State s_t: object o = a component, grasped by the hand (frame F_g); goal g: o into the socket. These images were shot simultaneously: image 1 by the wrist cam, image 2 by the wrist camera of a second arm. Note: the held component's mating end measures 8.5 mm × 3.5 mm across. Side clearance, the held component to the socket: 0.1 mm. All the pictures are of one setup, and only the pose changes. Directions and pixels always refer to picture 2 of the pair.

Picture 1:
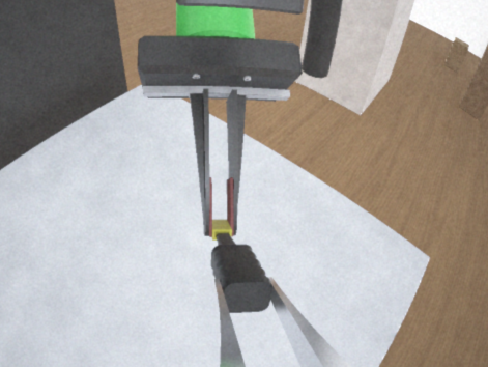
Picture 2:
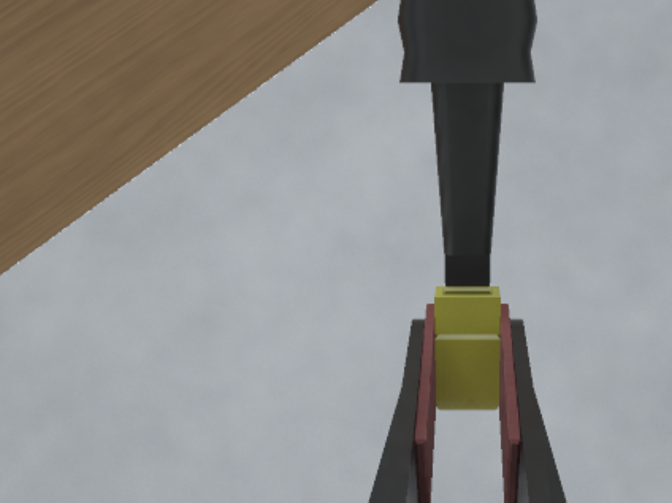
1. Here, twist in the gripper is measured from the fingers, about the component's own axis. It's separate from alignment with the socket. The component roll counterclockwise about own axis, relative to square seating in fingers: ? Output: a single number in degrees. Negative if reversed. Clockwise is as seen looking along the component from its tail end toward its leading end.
0

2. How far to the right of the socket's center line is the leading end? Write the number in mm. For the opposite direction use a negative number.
0.0

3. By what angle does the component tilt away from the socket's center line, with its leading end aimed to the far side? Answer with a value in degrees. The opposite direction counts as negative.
0

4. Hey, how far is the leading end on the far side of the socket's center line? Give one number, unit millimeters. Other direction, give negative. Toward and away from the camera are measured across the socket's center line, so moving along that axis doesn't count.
0.0

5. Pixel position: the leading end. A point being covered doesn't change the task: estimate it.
(467, 284)

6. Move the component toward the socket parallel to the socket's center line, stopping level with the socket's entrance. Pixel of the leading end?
(467, 291)

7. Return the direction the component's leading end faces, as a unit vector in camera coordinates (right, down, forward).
[0.00, 0.93, 0.37]

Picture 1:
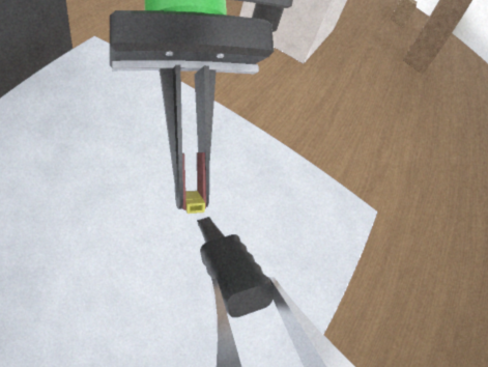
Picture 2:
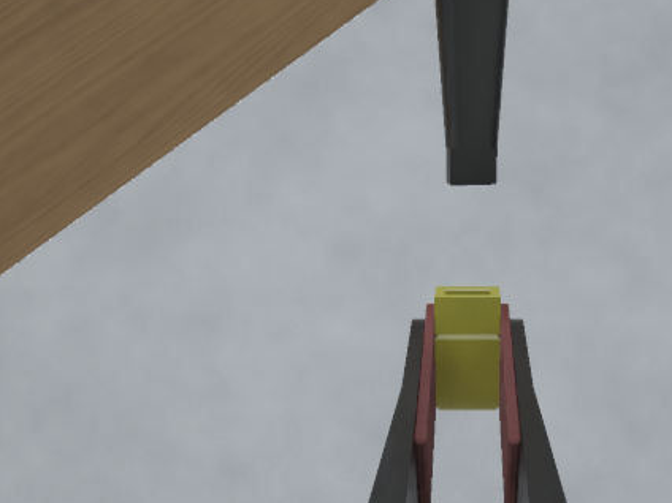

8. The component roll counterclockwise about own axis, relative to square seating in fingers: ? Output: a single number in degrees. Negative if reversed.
12

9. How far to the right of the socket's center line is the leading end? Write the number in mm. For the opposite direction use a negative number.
0.7

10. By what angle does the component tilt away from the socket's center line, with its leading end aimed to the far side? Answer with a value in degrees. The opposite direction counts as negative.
0

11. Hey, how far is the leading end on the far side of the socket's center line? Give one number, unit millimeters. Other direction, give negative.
-1.2

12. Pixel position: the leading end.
(471, 183)

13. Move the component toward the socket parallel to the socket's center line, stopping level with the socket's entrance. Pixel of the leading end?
(471, 293)

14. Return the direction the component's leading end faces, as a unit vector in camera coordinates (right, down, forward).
[0.00, 0.93, 0.37]

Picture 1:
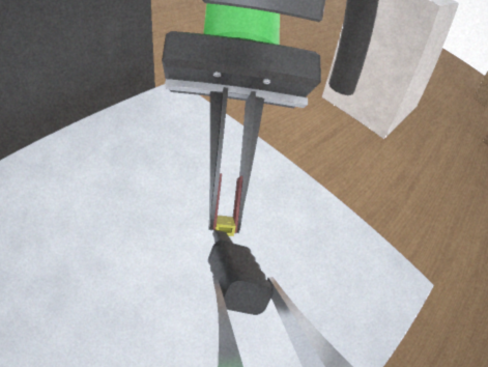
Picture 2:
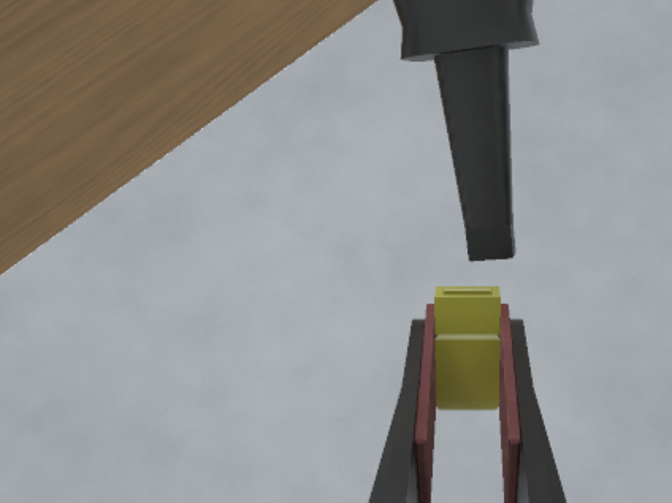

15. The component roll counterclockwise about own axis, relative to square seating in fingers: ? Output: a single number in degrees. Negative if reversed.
-17

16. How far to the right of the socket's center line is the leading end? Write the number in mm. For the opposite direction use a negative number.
4.7

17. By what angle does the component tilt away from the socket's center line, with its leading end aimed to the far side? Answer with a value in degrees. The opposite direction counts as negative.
-2

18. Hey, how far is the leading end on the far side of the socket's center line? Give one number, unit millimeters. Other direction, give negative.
0.1

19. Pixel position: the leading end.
(492, 258)

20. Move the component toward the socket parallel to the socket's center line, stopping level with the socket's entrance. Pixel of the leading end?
(492, 291)

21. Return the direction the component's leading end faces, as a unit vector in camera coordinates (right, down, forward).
[0.11, 0.93, 0.34]

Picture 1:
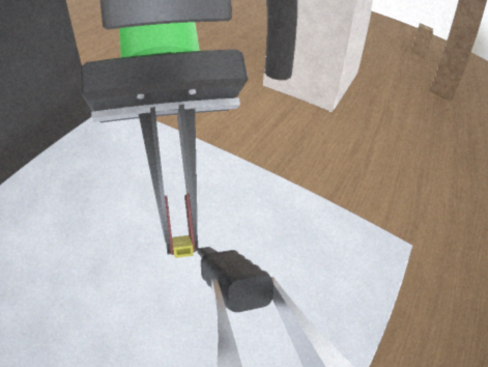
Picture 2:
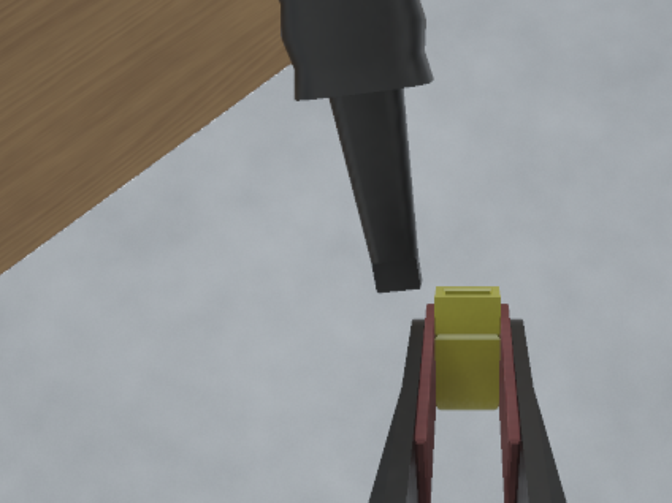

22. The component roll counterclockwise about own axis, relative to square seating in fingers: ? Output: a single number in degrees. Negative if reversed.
4

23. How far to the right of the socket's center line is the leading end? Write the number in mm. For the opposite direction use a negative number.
-12.9

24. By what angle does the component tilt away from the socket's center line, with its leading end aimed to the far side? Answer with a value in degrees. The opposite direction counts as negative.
4

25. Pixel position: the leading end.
(400, 288)

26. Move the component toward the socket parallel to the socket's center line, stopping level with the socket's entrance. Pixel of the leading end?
(400, 291)

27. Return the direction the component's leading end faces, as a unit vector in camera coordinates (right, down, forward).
[0.12, 0.89, 0.43]
